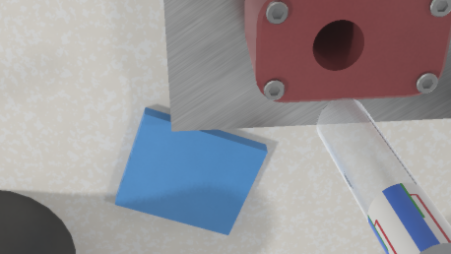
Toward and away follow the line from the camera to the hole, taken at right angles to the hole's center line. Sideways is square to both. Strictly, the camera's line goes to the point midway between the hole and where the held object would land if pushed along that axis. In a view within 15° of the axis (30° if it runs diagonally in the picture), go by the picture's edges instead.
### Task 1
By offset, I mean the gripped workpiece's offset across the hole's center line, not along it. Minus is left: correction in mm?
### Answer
7.6 mm

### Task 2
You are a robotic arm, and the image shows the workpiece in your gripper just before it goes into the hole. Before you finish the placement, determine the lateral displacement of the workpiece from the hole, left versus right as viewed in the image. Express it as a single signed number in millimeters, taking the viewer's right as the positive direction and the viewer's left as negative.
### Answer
-7.6 mm

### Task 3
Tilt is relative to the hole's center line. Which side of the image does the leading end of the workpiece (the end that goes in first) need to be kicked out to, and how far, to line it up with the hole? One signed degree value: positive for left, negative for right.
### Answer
-5°
